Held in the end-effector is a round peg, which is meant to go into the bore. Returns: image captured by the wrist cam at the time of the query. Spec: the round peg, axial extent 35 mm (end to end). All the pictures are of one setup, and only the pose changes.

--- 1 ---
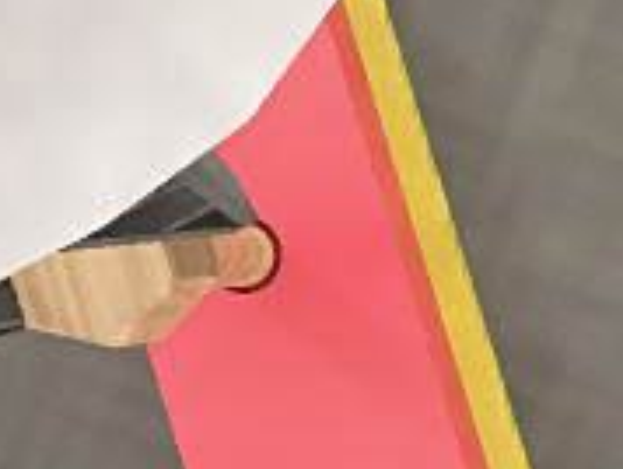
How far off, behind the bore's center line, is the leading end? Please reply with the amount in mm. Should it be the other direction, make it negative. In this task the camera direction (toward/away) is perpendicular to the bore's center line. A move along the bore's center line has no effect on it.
0.0
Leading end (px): [242, 255]

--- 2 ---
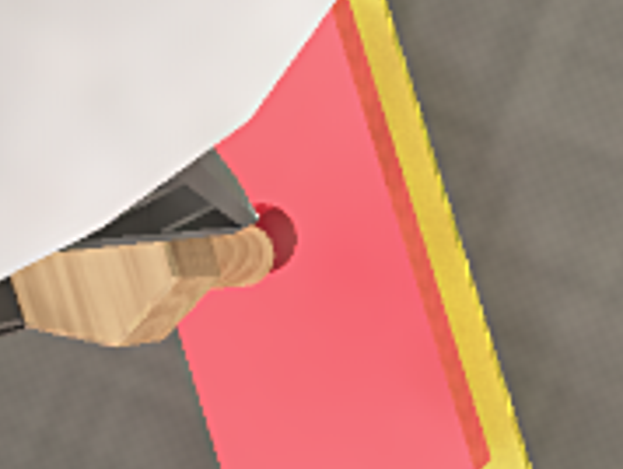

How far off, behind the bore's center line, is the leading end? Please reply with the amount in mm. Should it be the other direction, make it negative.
-3.7
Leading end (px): [242, 255]

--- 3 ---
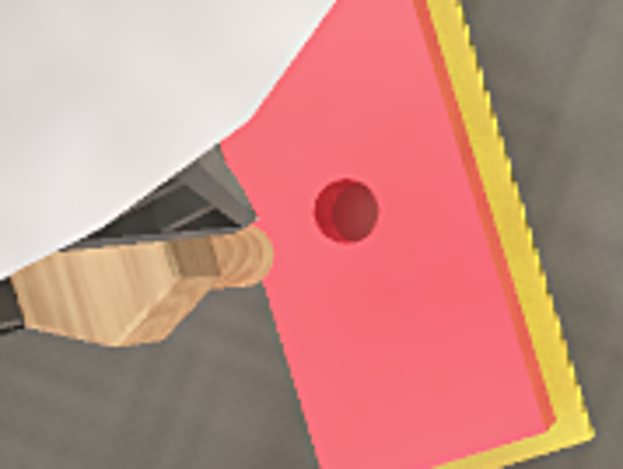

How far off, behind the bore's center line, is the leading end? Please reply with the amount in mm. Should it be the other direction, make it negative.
4.0
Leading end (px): [242, 255]

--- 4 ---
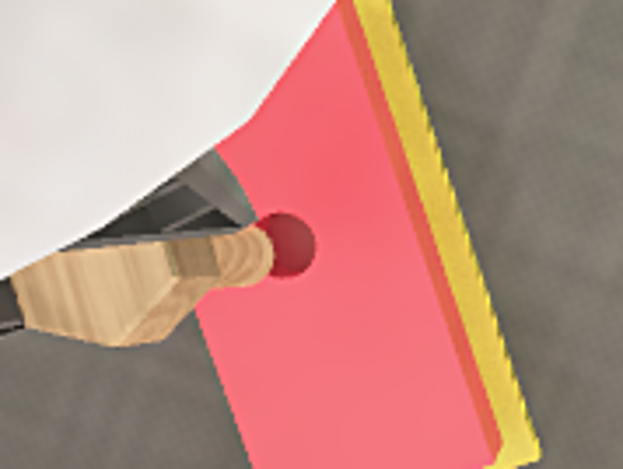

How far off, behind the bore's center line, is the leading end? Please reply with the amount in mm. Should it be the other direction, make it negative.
-2.3
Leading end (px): [242, 255]

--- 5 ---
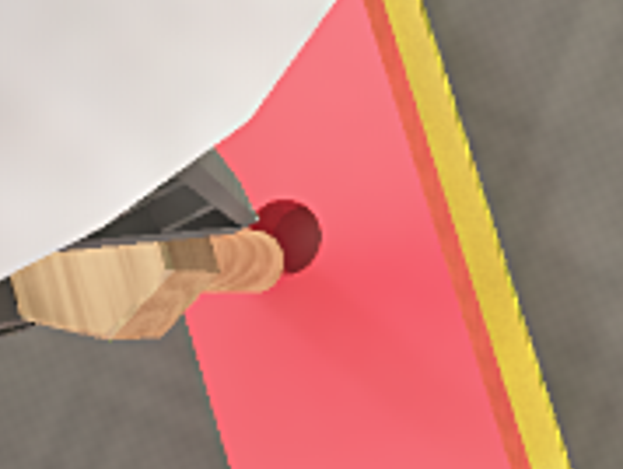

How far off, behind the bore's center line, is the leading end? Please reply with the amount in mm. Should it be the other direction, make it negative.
2.4
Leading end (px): [253, 261]

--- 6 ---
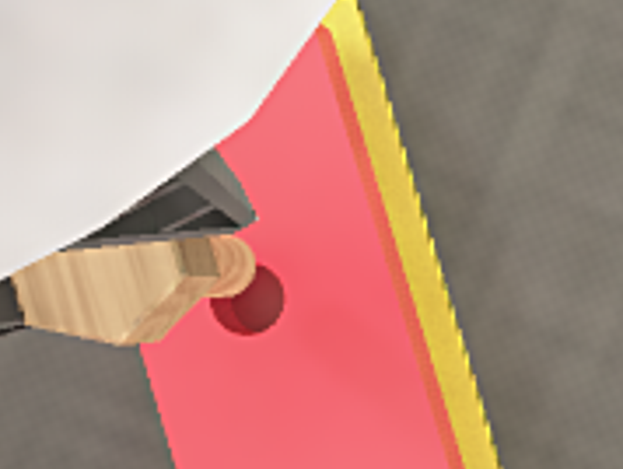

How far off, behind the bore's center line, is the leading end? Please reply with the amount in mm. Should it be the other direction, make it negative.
0.4
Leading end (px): [223, 265]

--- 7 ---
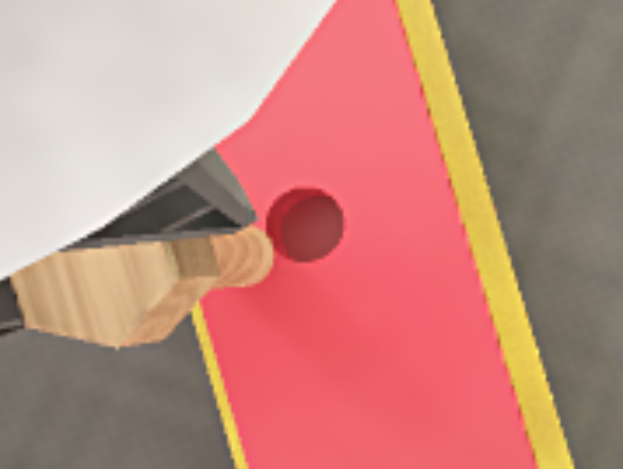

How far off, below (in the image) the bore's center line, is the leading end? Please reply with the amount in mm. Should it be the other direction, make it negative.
3.9
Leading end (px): [242, 255]

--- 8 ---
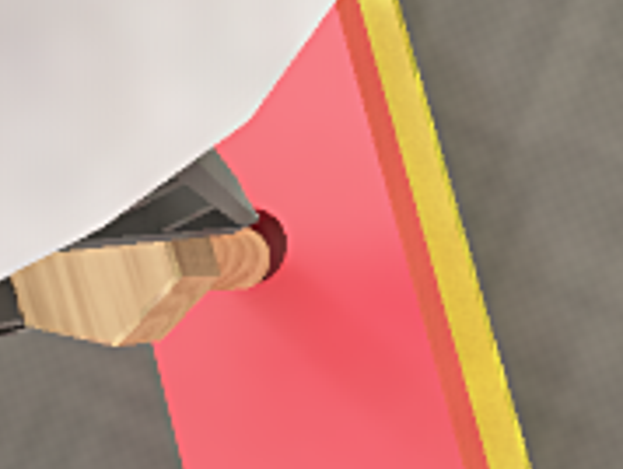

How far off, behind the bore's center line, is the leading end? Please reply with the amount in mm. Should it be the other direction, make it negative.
0.6
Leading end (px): [238, 258]
